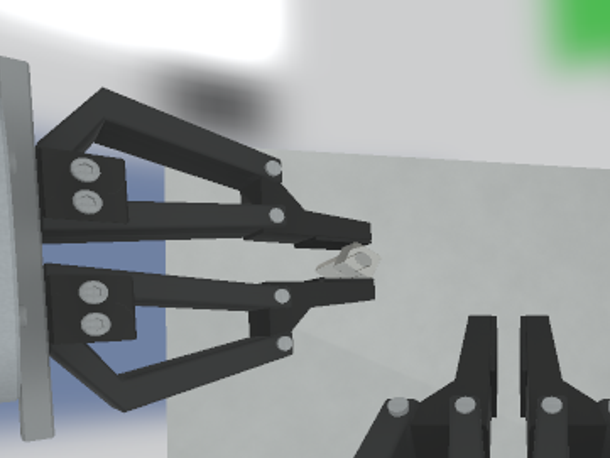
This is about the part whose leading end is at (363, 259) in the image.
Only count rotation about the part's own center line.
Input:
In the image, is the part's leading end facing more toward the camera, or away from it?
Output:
toward

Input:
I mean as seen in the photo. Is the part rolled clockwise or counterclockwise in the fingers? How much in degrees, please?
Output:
30 deg clockwise
